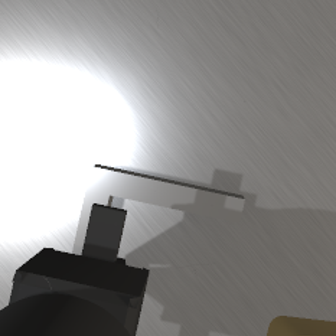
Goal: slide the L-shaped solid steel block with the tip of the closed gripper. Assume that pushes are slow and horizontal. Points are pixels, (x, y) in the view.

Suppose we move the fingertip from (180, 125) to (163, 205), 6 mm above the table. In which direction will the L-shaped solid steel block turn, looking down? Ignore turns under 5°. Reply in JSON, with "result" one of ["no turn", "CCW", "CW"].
{"result": "CW"}
